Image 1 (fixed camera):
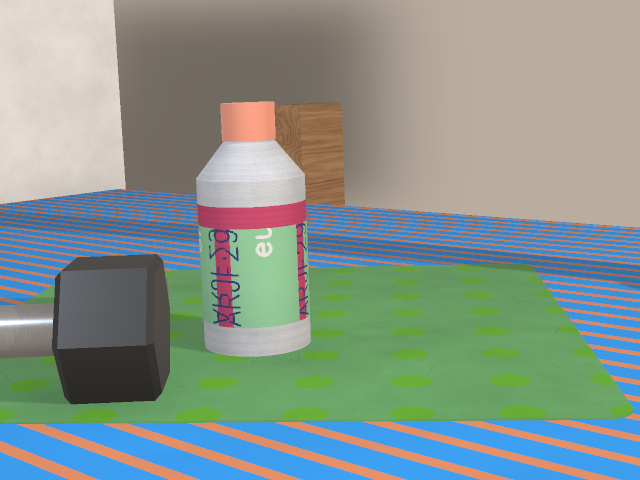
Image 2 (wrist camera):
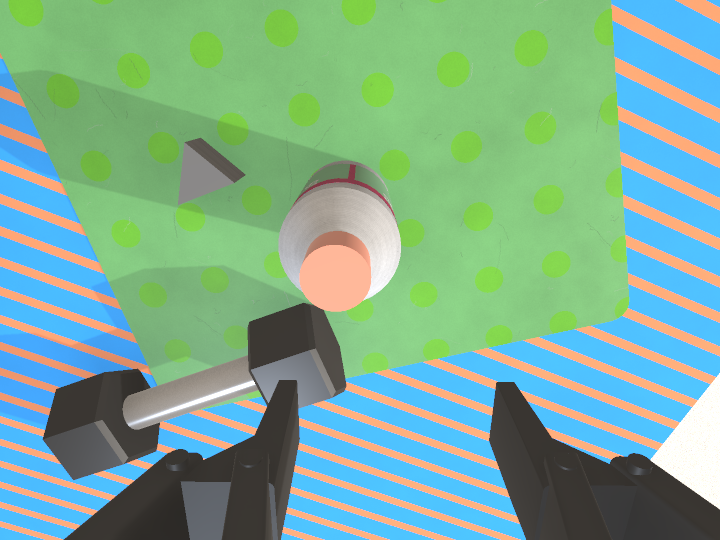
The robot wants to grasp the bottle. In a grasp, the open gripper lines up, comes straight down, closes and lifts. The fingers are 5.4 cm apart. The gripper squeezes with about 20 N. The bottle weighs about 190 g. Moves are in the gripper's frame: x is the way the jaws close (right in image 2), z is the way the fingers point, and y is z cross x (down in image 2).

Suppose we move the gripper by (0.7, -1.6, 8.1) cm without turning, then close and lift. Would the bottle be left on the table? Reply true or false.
true

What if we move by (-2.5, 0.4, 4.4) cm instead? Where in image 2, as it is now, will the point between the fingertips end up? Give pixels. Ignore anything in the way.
(319, 345)

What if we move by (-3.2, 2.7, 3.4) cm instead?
(300, 413)
